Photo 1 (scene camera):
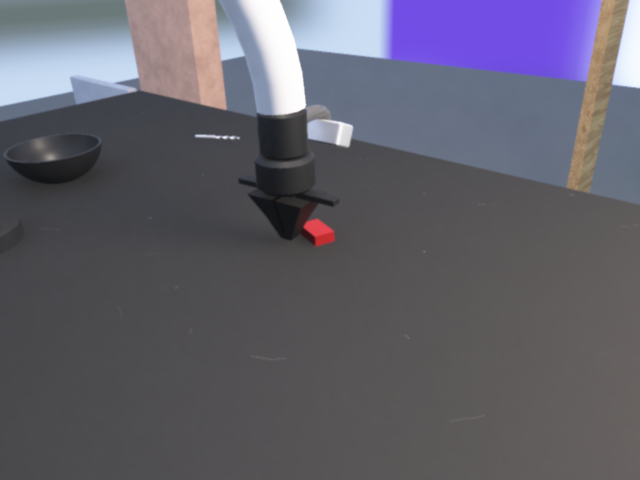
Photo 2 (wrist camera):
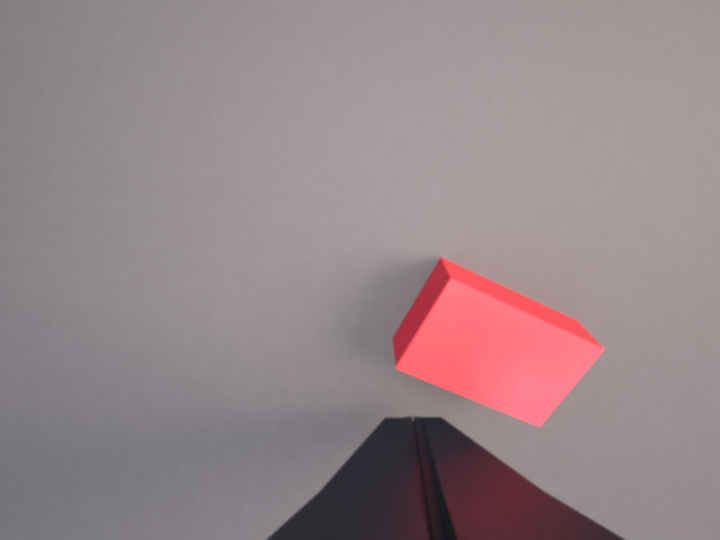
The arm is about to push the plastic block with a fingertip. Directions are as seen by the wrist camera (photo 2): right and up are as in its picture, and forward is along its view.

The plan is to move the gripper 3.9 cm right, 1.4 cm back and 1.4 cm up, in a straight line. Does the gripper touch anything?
Yes.
